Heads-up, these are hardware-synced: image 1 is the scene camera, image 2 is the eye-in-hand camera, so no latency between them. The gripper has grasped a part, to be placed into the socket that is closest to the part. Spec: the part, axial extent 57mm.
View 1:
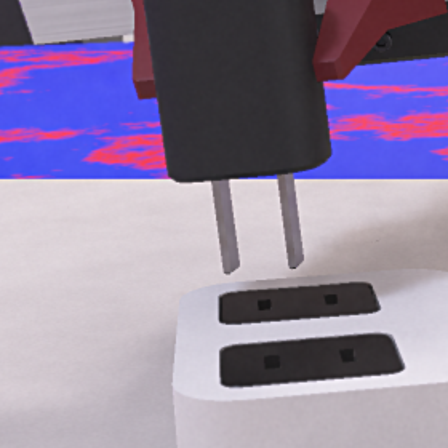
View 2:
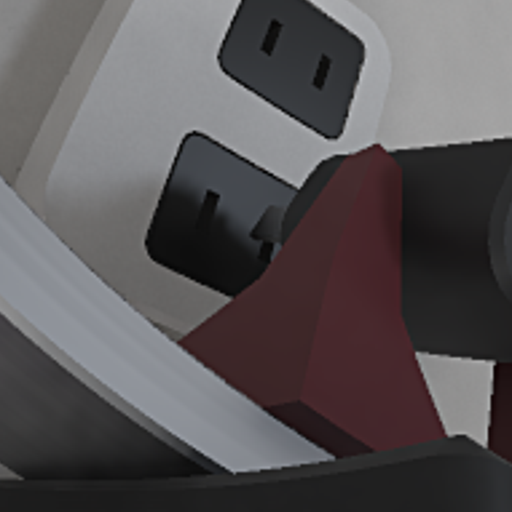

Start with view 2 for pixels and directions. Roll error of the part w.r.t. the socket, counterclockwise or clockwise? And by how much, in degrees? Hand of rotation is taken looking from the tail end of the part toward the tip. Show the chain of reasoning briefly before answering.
Across its tip, its midline runs from (276, 262) to (295, 233)
Matched to the socket, that would run from (280, 264) to (291, 230)
So it's rolled about 17° clockwise
=> clockwise, 17°
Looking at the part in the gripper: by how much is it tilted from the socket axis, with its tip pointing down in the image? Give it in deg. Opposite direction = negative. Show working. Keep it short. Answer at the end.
Tip at (286, 247)
30 mm back along its center line: (415, 255)
If it were straight, that would be at (408, 239)
The difference has a component of 16.7 px down in the image
At about 7.12 px/mm, that's 16.7 / 7.12 = 2.3 mm
Its tail end leans asin(2.3 / 30) = 4° that way, so its tip points up in the image
=> -4
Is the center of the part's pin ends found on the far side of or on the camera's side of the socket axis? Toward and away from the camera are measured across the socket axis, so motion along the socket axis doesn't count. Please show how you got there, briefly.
View 2: tip at (286, 247), socket at (238, 227)
View 1: tip at (264, 268), socket at (298, 302)
Let g be the gap along the axis, d the offset away from view 2's camera, and s the offset downward in view 2
s ≈ 3.8 mm
In view 2 it looks 7.4 mm out along the axis: 0.5 g + 0.86 d - 0.02 s = 7.4
In view 1 it looks 6.8 mm out along the axis: 0.96 g - 0.13 d + 0.23 s = 6.8
Solving: g = 6.8 mm, d = 4.7 mm
=> far side
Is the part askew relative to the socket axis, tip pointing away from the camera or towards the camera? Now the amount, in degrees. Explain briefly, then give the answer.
If it were straight, the part would be seen about 34° from end-on
It's seen about 36° from end-on
Its tail end leans 36 - 34 = 2° away from the camera, so its tip points towards the camera
=> towards, 2°
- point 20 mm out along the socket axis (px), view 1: (291, 199)
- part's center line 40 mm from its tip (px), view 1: (236, 58)
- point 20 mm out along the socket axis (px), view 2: (305, 222)
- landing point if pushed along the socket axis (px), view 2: (264, 248)
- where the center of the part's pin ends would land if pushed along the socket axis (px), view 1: (266, 302)
